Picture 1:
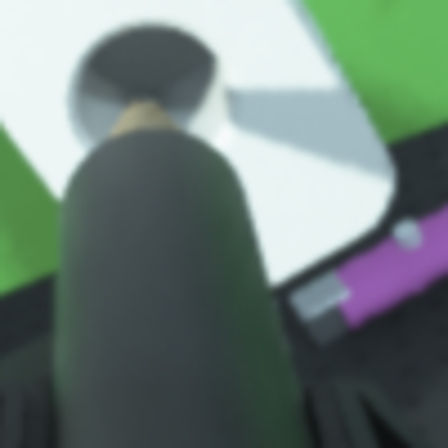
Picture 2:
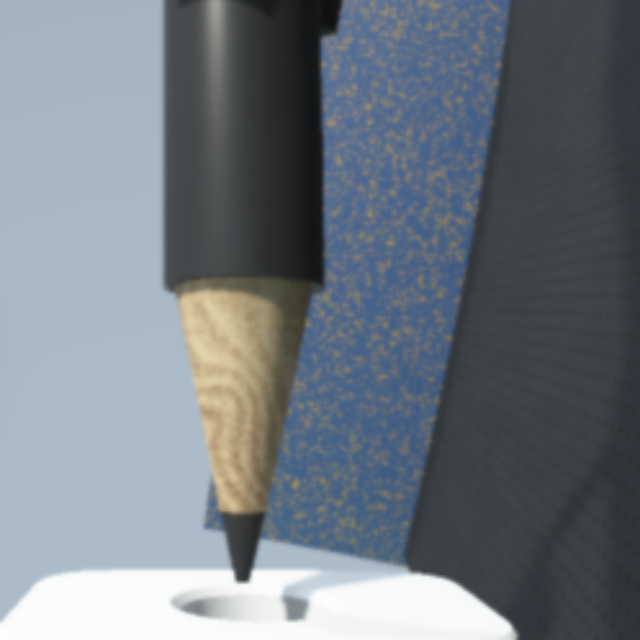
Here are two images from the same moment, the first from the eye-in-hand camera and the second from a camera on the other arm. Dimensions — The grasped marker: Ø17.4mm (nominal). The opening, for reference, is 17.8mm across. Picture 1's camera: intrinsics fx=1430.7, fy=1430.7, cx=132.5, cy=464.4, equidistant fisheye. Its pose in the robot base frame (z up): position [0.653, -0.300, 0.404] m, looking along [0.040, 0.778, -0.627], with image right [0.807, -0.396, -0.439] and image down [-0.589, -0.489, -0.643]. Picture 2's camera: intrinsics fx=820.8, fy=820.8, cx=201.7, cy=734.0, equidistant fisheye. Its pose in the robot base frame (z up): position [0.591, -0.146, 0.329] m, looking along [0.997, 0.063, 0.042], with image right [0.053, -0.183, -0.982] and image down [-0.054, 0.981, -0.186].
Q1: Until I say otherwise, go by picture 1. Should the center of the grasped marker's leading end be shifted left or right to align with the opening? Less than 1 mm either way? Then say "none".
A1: Right
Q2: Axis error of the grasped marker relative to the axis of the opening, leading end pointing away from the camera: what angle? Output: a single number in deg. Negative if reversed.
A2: 0
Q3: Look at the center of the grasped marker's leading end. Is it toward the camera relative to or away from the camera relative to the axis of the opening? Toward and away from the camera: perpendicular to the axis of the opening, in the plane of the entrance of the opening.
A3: Toward
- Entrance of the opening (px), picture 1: [153, 101]
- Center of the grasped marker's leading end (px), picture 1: [141, 100]
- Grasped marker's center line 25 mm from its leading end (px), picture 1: [150, 182]
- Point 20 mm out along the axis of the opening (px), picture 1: [162, 164]
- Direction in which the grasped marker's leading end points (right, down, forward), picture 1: [-0.03, -0.55, 0.84]
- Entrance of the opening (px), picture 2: [256, 601]
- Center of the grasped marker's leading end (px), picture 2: [242, 582]
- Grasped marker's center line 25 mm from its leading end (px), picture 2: [243, 361]
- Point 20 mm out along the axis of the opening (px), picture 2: [258, 426]
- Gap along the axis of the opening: 0.002 m
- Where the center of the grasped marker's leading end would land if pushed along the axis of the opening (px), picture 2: [242, 602]
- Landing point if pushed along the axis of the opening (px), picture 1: [140, 94]
